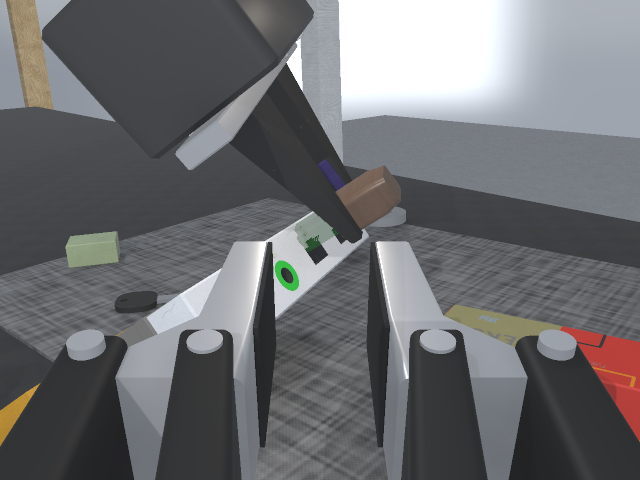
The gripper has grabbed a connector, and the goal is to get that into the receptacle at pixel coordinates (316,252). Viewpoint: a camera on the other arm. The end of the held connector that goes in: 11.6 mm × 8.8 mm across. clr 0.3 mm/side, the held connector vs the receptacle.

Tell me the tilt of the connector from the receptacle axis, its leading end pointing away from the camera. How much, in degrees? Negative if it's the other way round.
-8
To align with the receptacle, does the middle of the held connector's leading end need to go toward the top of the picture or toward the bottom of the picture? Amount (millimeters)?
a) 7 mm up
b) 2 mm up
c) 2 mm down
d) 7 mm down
d
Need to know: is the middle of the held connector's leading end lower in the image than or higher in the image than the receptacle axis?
Higher
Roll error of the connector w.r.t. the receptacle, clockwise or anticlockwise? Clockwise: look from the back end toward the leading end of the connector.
Anticlockwise
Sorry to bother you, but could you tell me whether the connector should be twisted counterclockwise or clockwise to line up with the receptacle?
Clockwise
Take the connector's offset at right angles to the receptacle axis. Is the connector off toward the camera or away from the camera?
toward the camera
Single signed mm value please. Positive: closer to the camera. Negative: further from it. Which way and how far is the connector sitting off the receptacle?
7
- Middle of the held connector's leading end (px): [304, 238]
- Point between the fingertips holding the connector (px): [359, 224]
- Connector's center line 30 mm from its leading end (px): [370, 196]
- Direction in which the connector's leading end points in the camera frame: [-0.79, 0.49, 0.37]
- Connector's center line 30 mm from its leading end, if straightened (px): [366, 197]
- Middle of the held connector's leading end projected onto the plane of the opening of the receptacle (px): [298, 241]
